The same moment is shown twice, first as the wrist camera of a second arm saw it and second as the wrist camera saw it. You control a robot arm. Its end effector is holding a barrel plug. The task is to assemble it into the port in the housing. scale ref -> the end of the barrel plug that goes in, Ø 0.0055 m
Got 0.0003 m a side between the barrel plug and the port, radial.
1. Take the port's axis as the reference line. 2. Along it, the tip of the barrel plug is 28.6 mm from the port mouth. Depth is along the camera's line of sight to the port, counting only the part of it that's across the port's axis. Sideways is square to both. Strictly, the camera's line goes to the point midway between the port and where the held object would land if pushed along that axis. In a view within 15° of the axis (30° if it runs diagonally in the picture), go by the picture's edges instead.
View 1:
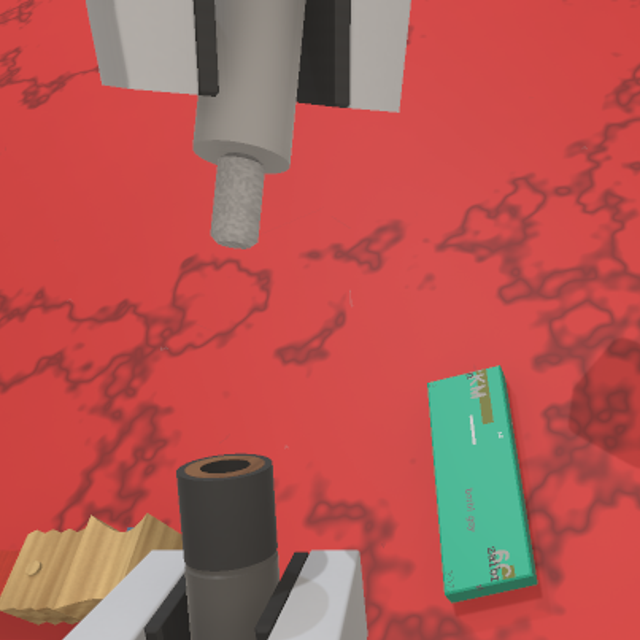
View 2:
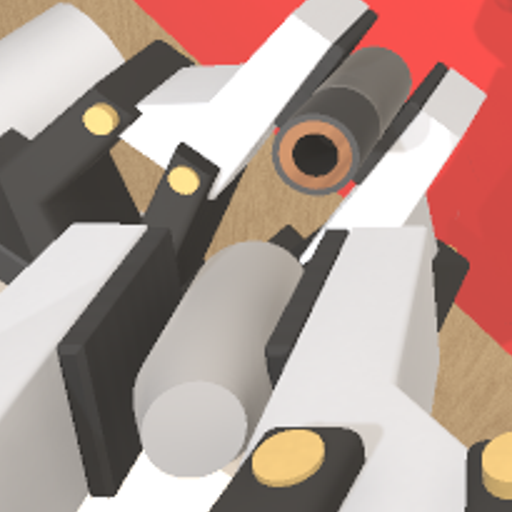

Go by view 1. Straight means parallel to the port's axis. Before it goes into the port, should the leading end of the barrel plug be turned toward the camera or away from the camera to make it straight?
away
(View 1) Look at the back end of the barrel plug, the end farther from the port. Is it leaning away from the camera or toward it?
Away
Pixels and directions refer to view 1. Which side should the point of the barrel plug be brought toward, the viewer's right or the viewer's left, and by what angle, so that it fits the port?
The viewer's right, 9°
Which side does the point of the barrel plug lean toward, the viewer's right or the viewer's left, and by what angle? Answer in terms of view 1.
The viewer's left, 9°
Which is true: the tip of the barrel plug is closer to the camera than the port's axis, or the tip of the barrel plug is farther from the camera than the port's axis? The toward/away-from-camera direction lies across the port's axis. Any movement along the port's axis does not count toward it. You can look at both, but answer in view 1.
closer
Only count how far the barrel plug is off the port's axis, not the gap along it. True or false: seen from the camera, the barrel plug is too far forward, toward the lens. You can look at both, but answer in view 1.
True
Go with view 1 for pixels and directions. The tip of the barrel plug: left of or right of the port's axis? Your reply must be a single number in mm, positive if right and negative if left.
2.8
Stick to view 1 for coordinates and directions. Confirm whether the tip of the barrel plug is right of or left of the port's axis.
right
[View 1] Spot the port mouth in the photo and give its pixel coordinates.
x=225, y=466
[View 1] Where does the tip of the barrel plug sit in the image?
x=233, y=245
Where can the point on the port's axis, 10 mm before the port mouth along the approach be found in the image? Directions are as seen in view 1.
x=219, y=391
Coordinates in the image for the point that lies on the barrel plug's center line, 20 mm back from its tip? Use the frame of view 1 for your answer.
x=249, y=88
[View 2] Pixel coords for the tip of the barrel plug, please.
x=263, y=265
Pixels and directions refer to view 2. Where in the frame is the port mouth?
x=315, y=155
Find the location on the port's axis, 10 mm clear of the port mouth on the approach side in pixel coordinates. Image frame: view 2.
x=292, y=183
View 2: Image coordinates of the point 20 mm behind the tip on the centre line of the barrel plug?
x=238, y=325
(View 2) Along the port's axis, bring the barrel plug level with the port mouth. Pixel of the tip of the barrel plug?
x=333, y=170
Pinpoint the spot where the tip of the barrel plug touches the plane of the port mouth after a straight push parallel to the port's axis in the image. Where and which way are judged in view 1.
x=248, y=467
